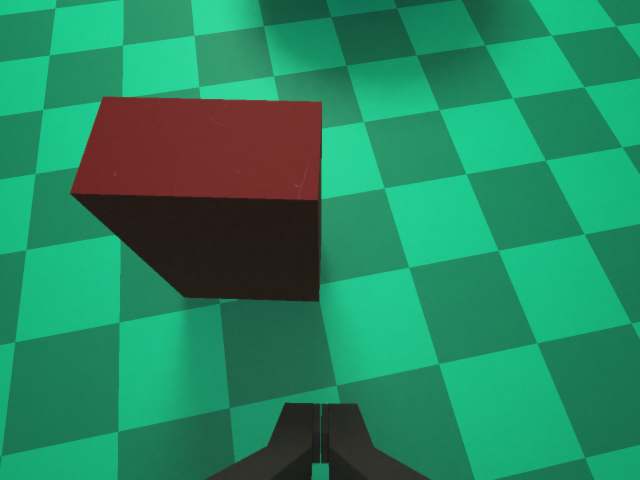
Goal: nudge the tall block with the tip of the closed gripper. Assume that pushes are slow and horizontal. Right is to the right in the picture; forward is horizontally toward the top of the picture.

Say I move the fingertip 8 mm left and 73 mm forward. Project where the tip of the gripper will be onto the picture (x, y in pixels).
[301, 222]

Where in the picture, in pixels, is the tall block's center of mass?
[236, 223]

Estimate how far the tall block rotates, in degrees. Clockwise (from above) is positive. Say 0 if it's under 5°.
-37
